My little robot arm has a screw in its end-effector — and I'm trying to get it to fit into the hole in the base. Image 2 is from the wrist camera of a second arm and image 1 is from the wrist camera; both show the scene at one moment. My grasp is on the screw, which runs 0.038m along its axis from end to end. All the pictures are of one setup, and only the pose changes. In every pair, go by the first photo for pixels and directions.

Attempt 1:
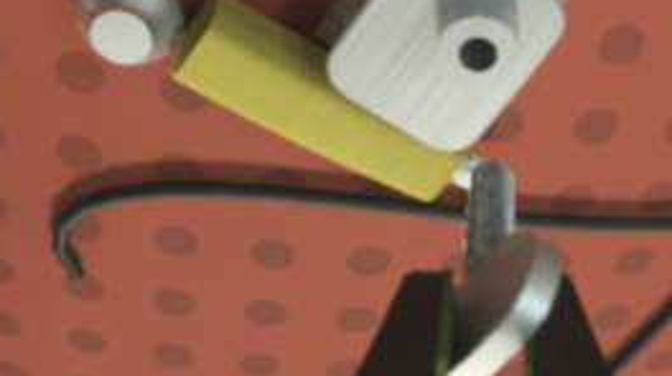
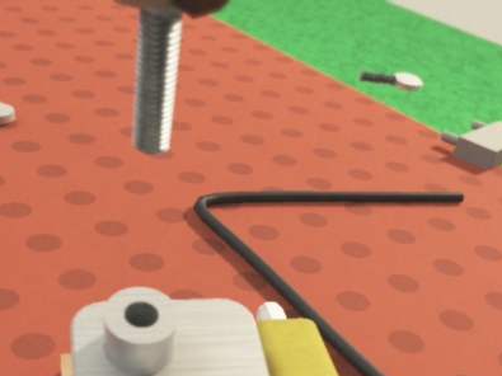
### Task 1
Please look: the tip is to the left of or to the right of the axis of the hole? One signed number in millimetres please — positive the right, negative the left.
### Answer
+2.2
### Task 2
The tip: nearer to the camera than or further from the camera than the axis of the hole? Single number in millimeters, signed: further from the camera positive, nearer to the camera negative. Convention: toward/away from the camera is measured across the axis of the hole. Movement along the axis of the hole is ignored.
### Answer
+1.7
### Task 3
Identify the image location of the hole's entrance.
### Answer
(477, 55)
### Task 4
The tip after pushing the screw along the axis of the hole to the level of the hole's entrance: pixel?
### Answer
(490, 63)

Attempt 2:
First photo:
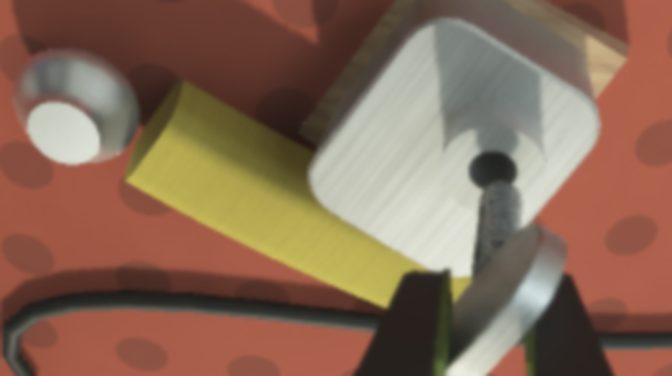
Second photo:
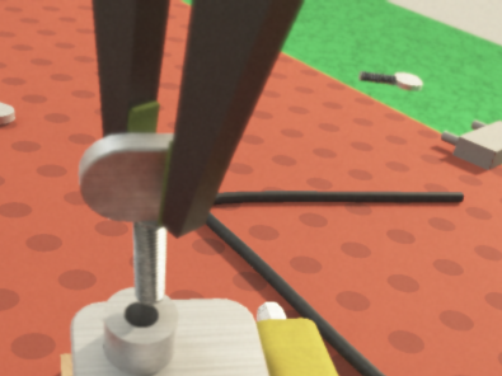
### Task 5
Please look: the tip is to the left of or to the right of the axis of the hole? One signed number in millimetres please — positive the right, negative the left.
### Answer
+1.2
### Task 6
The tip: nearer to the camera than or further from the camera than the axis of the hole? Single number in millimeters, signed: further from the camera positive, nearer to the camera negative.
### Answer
+2.9
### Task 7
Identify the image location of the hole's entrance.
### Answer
(492, 171)
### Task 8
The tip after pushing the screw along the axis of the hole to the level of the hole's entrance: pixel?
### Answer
(501, 188)

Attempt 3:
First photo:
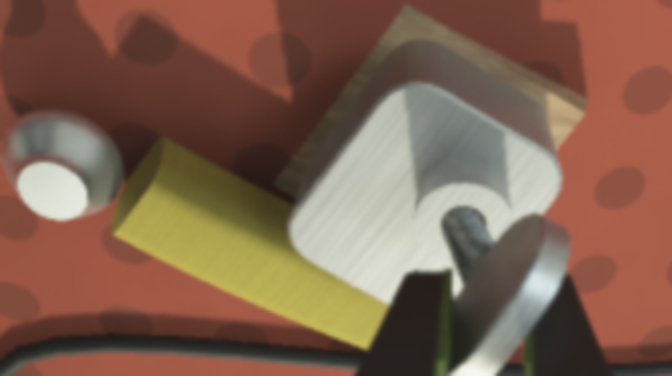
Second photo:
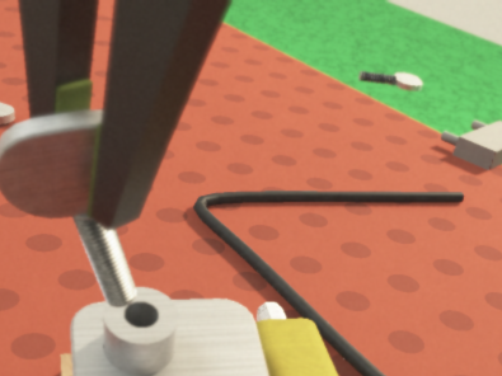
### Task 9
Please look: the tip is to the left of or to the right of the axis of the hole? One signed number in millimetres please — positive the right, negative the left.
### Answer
-0.3
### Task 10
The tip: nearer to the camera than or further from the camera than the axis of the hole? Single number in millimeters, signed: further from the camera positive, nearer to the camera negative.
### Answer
-5.6
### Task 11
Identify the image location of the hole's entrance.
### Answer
(463, 224)
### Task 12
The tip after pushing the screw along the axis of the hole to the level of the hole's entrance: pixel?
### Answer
(460, 193)
